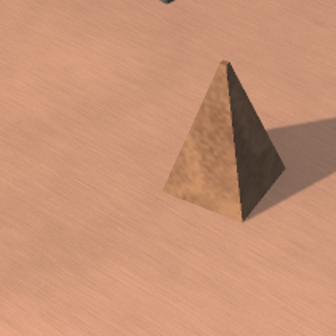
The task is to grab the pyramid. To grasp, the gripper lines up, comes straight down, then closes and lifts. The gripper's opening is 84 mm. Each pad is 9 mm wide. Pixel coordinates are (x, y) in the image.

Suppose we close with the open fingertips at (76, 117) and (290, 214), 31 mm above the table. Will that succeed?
No.
